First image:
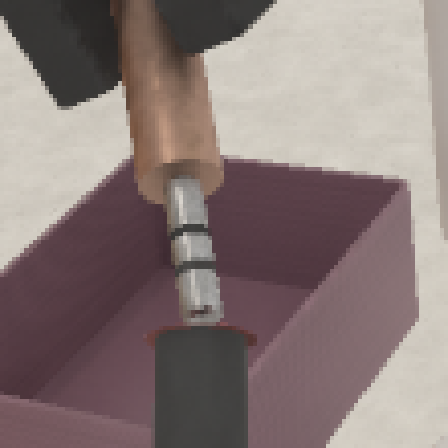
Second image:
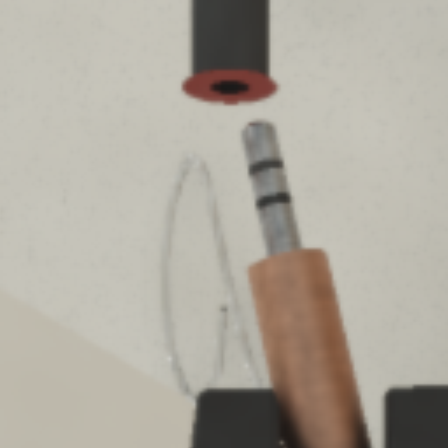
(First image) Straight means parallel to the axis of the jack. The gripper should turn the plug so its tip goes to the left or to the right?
So the tip goes to the left.

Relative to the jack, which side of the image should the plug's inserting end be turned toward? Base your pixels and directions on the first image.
Left

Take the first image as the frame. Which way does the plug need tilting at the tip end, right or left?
Left

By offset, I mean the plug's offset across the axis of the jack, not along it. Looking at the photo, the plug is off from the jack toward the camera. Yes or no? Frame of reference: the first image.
No

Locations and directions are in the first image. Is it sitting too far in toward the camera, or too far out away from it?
Too far out away from it

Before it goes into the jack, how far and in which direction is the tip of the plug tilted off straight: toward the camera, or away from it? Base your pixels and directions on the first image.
9° toward the camera

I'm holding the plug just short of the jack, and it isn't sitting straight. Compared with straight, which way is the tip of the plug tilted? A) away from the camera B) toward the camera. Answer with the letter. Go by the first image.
B
